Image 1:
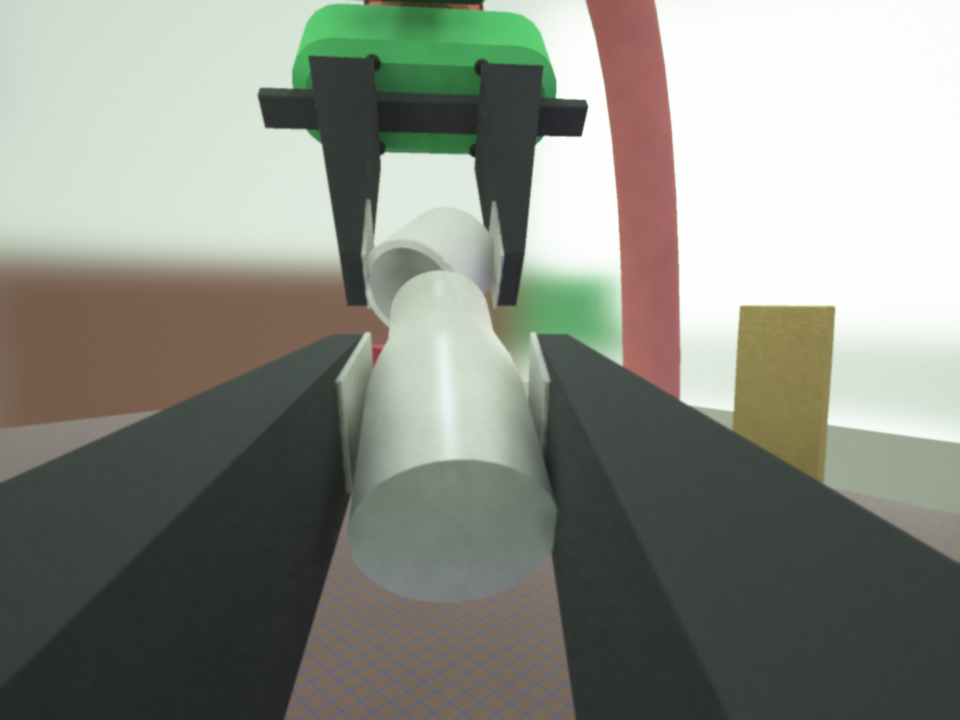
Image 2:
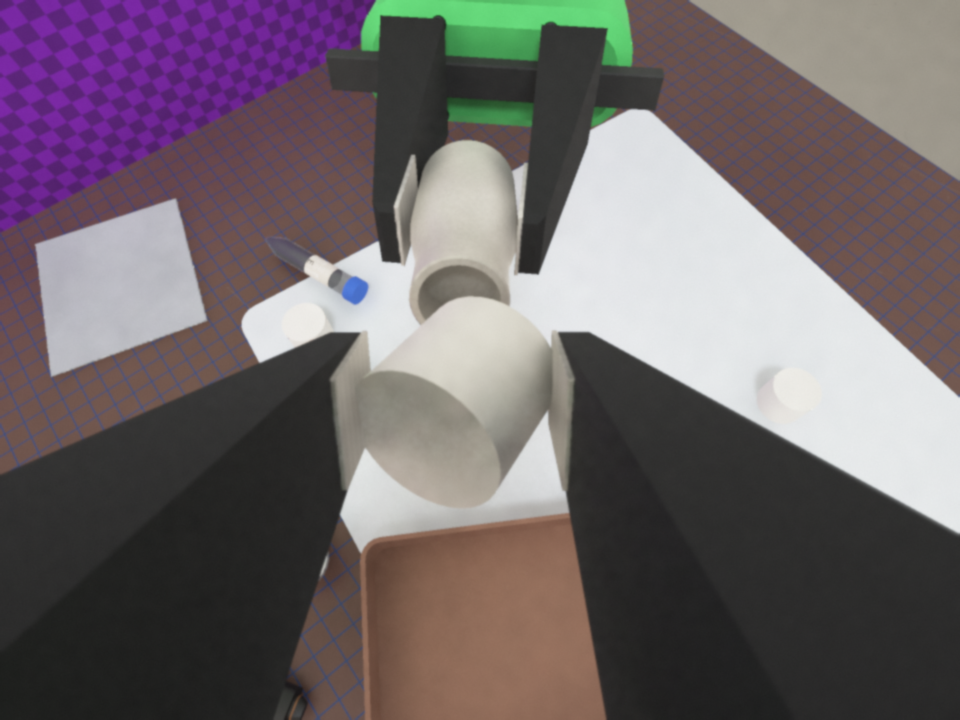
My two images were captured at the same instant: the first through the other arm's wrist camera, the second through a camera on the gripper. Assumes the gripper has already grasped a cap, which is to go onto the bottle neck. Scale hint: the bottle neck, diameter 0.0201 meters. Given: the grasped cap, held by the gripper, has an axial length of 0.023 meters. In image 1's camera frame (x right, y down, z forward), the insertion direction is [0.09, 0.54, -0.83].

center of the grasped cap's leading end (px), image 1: x=411, y=292
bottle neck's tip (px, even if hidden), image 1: x=439, y=314
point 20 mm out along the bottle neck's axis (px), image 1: x=437, y=274
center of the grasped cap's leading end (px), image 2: x=490, y=361
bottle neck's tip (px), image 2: x=459, y=302
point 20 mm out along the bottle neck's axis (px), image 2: x=455, y=366
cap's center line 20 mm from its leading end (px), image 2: x=432, y=431
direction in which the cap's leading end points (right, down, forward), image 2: [0.46, -0.53, 0.71]
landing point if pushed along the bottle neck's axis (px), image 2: x=490, y=313
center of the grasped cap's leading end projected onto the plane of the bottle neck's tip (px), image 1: x=410, y=325
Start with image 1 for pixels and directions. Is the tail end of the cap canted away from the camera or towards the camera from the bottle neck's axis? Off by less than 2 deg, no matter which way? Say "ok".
ok
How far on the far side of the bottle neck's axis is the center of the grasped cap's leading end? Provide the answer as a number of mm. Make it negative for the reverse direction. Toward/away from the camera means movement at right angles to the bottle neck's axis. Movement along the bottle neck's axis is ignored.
2.5
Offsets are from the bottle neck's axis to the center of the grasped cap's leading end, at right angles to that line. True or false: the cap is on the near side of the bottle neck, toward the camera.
False
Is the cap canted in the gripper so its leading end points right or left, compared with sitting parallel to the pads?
left
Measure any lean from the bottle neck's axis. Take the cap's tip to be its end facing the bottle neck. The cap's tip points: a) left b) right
a
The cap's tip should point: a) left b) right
b
